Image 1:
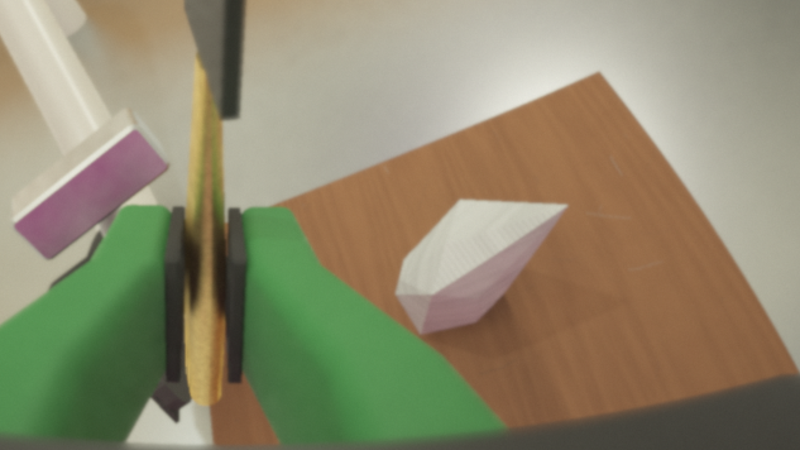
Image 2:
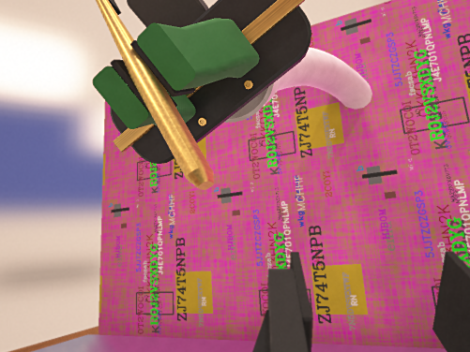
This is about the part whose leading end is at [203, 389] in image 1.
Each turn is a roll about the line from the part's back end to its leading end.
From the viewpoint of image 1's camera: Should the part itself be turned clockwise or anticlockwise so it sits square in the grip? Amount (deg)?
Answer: 11° clockwise
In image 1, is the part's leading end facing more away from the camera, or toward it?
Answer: Away
